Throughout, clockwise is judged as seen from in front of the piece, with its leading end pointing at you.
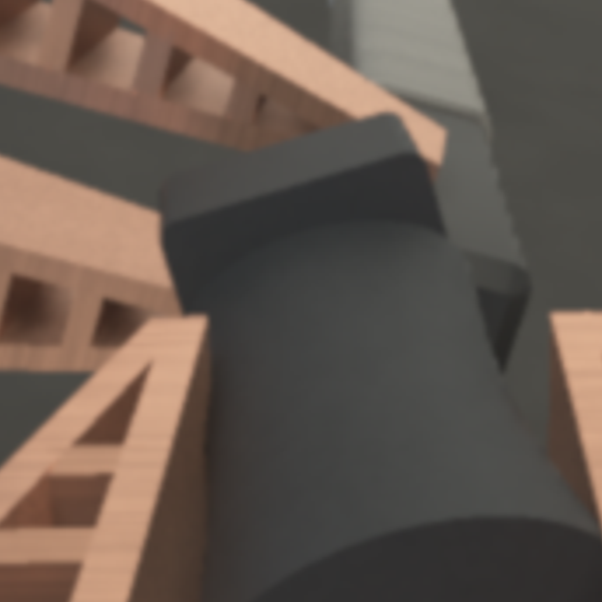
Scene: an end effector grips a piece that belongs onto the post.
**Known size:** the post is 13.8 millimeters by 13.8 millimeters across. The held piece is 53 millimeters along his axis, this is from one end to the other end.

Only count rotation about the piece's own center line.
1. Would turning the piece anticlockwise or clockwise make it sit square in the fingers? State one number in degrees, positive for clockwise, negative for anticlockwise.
-14
